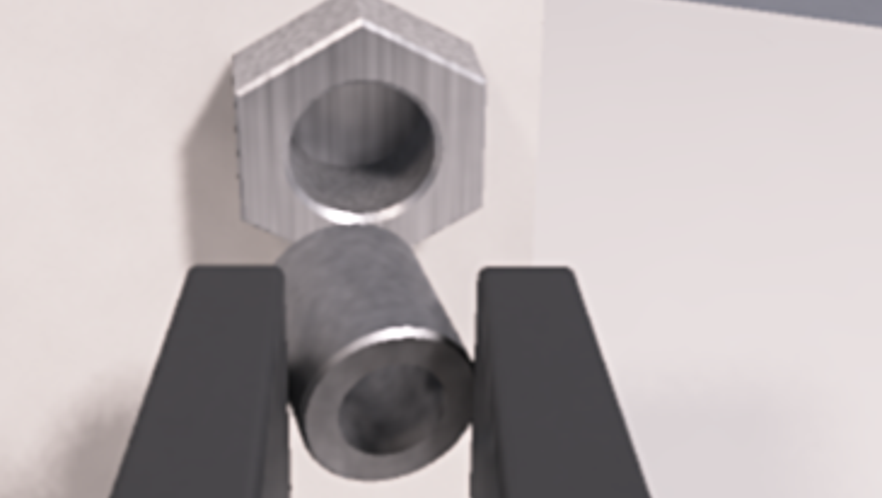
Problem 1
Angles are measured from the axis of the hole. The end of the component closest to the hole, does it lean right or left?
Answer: It leans left.
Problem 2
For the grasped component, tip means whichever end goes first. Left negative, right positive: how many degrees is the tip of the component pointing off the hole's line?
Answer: -9°
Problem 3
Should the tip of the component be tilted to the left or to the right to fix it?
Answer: The tip should be tilted to the right.
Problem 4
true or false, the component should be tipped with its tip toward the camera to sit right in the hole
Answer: false
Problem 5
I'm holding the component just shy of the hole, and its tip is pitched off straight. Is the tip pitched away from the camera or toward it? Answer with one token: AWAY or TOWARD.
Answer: TOWARD
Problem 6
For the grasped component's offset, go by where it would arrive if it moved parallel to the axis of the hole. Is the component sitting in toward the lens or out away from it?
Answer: out
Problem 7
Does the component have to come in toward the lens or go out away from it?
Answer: in
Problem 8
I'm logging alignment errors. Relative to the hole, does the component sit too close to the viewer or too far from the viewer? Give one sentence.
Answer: It sits too far from the viewer.
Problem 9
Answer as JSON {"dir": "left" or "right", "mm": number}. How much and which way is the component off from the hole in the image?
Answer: {"dir": "left", "mm": 4}
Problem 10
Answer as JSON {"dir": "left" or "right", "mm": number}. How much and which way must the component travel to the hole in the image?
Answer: {"dir": "right", "mm": 4}
